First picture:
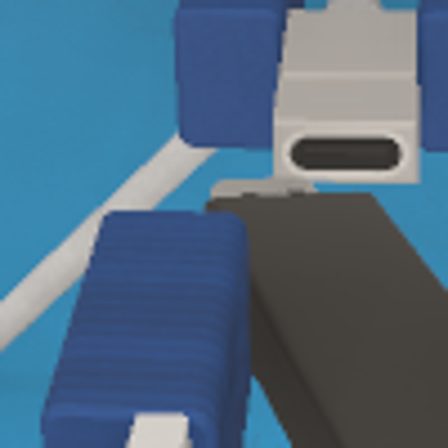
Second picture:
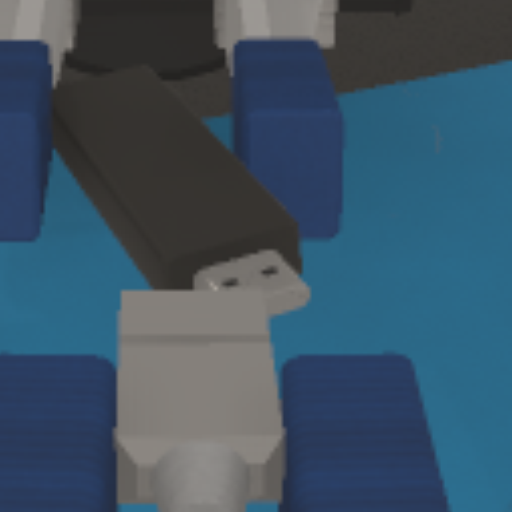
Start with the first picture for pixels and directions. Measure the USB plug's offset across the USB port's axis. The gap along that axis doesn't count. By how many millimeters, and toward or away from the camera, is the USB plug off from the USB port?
2.0 mm away from the camera.
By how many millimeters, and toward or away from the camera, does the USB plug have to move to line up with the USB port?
2.0 mm toward the camera.
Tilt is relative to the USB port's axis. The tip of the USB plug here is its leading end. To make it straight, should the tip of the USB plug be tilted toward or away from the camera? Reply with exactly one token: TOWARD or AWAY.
TOWARD
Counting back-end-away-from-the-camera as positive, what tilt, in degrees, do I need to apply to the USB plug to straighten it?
5.1 degrees
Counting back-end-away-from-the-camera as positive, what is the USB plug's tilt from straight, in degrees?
-5.1 degrees
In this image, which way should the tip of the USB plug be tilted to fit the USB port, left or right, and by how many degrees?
Right, 18.8 degrees
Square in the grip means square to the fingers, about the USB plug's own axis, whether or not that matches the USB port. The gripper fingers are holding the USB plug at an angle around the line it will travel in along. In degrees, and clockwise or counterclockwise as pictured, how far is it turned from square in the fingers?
6.2 degrees, clockwise
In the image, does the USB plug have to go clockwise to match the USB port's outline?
No.
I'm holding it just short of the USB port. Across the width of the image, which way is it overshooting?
To the left.
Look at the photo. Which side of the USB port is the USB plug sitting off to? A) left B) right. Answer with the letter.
A
